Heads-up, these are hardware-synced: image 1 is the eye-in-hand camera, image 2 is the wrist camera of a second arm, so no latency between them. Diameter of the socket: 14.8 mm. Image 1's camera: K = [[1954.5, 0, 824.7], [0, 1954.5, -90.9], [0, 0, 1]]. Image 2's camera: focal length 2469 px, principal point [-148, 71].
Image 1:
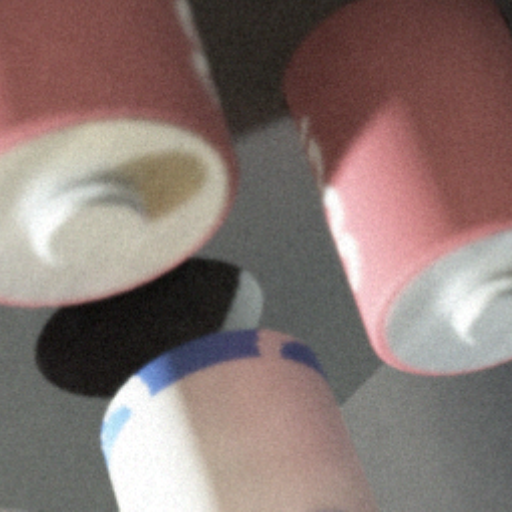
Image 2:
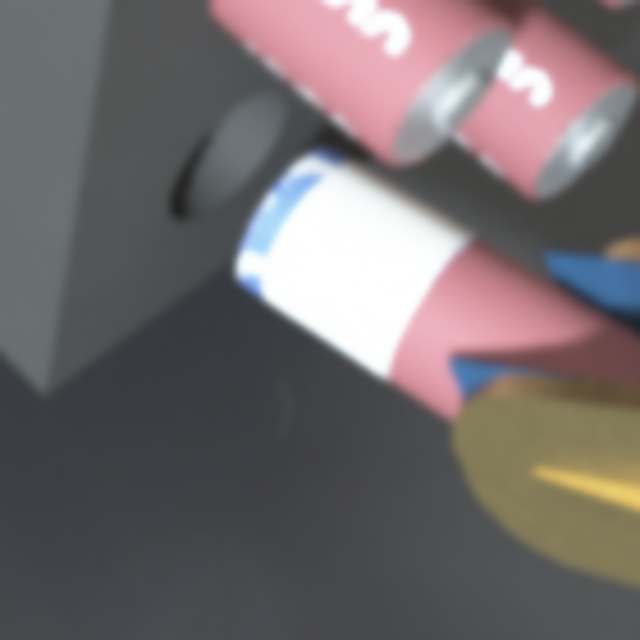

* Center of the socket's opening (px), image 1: [151, 329]
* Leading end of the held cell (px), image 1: [214, 405]
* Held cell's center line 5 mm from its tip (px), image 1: [234, 462]
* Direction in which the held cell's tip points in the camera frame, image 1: [-0.47, -0.55, 0.69]
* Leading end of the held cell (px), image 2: [286, 214]
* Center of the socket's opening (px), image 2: [228, 156]
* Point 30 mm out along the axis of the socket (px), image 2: [484, 379]
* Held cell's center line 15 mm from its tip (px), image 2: [428, 305]
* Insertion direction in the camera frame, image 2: [-0.64, -0.60, 0.48]
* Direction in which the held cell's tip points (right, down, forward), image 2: [-0.73, -0.49, 0.47]
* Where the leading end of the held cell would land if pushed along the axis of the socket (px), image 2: [232, 167]
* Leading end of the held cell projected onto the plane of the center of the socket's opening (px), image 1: [191, 324]

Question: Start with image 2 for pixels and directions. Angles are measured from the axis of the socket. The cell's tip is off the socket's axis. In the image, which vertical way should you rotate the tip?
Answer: Up

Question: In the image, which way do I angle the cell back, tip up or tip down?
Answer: Tip up

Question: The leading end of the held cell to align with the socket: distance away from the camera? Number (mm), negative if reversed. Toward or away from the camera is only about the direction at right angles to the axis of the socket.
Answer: -2.6

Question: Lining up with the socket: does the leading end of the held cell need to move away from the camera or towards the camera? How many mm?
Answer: 2.6 mm towards
